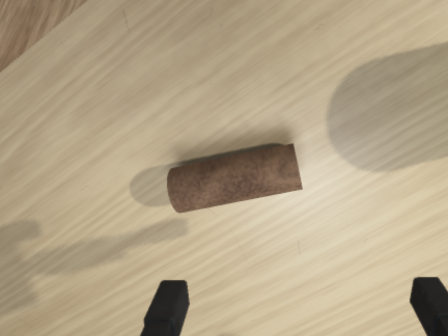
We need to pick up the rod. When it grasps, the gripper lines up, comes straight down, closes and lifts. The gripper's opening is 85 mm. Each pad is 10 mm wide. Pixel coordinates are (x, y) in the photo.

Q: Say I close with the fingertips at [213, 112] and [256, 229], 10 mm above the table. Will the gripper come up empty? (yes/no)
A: no
